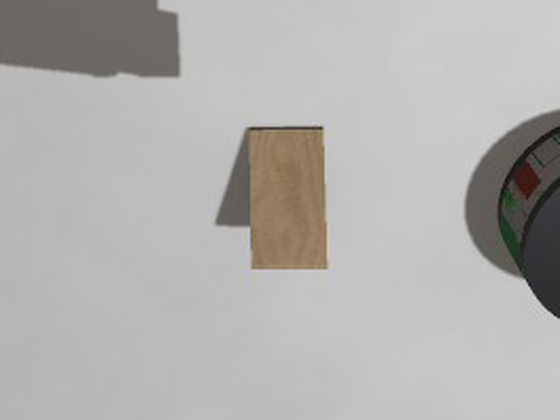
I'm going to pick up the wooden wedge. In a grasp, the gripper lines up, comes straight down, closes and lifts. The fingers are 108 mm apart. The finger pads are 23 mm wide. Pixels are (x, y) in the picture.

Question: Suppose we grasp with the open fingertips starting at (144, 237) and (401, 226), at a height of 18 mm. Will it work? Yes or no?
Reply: Yes
